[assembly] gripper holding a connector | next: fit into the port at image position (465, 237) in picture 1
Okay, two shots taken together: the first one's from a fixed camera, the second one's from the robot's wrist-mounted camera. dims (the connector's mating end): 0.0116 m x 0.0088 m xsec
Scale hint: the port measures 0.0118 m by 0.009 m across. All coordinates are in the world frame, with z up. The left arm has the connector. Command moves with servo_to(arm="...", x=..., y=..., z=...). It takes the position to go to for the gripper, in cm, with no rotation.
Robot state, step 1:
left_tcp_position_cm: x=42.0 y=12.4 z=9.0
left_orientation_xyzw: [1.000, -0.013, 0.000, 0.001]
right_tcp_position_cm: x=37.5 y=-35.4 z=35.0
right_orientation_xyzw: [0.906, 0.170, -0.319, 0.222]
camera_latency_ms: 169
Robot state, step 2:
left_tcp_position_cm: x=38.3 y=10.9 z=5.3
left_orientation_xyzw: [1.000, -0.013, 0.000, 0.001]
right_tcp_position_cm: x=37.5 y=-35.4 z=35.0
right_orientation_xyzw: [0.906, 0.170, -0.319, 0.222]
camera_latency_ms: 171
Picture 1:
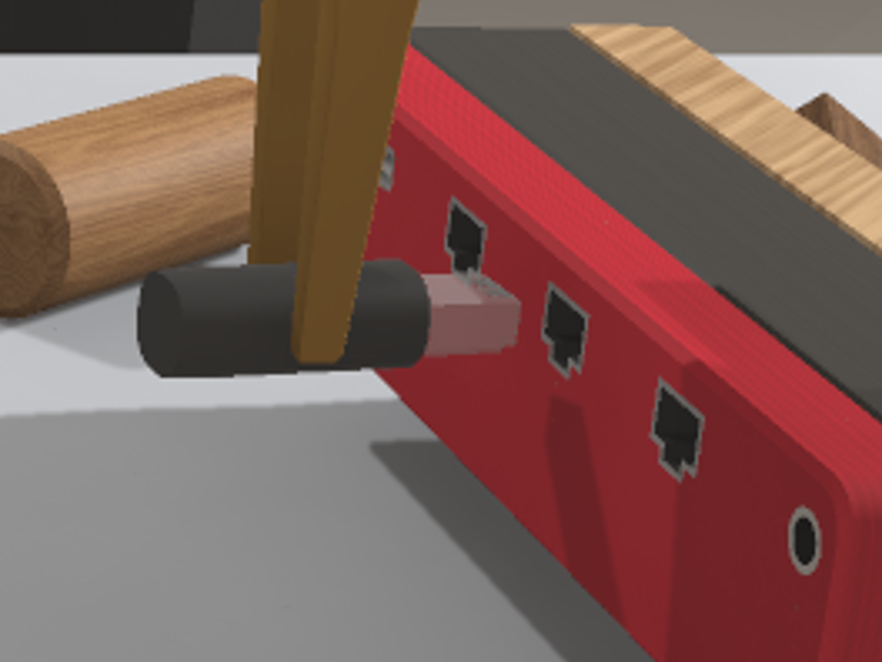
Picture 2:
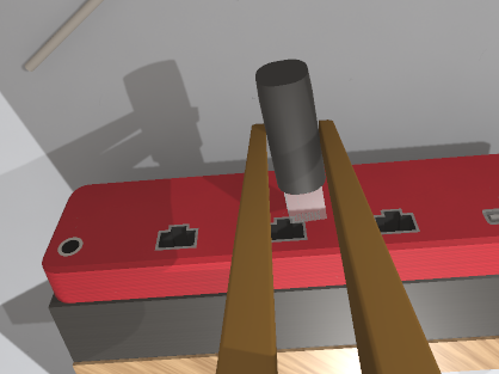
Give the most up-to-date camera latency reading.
171 ms
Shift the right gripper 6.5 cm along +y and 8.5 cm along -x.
servo_to(arm="right", x=29.0, y=-28.9, z=35.0)
